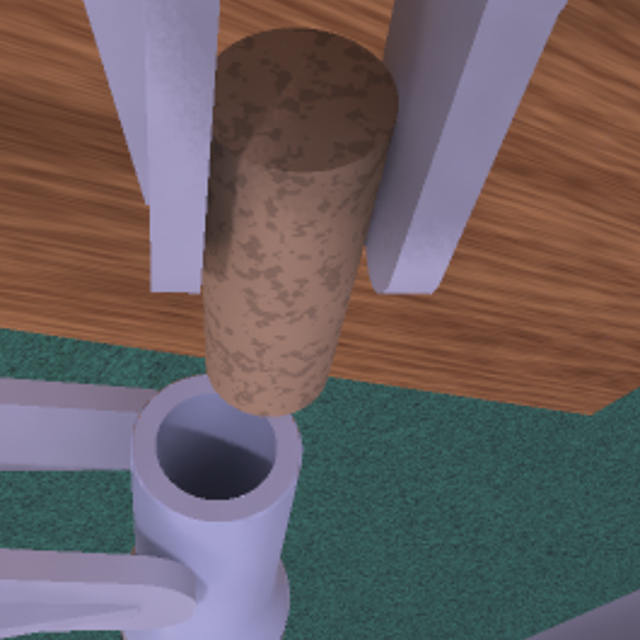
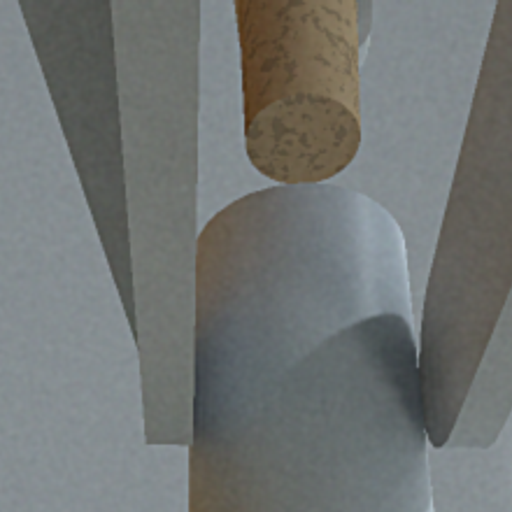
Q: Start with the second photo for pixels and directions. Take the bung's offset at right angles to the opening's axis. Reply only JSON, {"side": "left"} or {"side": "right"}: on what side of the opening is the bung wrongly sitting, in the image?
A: {"side": "right"}
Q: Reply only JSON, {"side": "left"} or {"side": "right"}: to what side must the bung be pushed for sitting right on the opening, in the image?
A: {"side": "left"}
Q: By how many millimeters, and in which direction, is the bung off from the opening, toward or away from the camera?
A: 5.0 mm away from the camera
